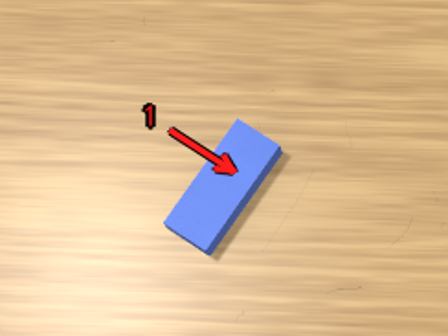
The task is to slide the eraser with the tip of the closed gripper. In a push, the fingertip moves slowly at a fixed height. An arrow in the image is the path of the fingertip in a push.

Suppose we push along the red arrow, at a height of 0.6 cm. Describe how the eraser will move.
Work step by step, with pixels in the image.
The push goes from (171, 131) to (232, 170).
In the image, it goes mostly right.
The center of mass is at (223, 187).
The push's line passes above the center of mass.
Pushing right, above the center of mass, turns it clockwise.
Answer: It slides, and turns clockwise by about 25° (seen from above).
